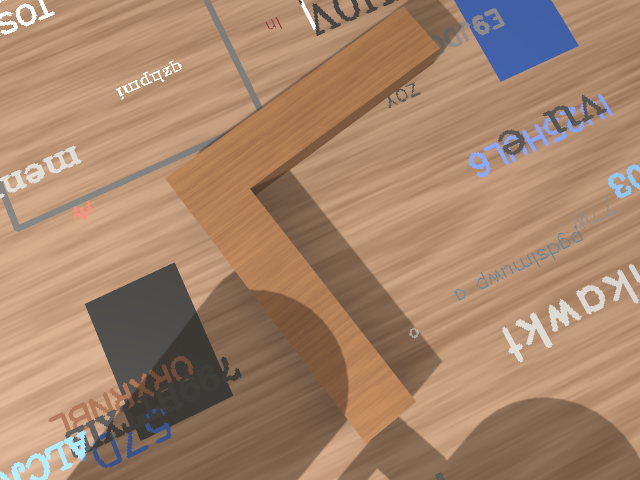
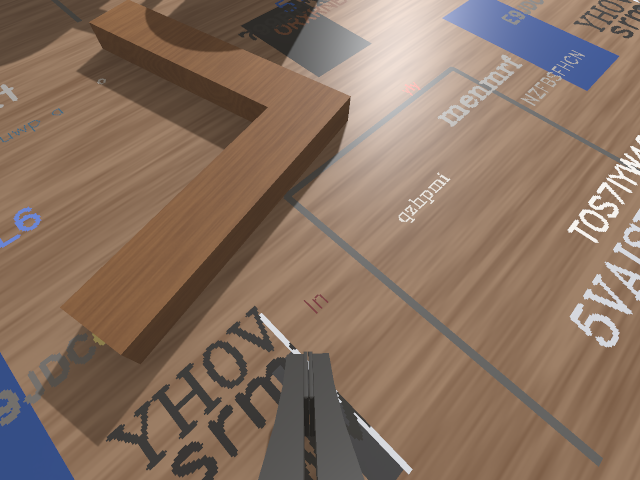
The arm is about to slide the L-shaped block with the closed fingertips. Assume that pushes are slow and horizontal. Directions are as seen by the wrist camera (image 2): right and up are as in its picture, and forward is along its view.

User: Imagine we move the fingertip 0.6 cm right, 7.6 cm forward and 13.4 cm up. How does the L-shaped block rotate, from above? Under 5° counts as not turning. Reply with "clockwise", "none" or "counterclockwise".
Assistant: counterclockwise

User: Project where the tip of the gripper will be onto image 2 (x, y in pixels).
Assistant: [323, 70]

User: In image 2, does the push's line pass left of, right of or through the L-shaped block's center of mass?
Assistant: Right of it

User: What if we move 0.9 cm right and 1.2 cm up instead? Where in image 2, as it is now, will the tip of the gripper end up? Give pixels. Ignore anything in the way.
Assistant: [335, 333]

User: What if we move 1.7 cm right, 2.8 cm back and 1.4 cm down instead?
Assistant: [372, 467]
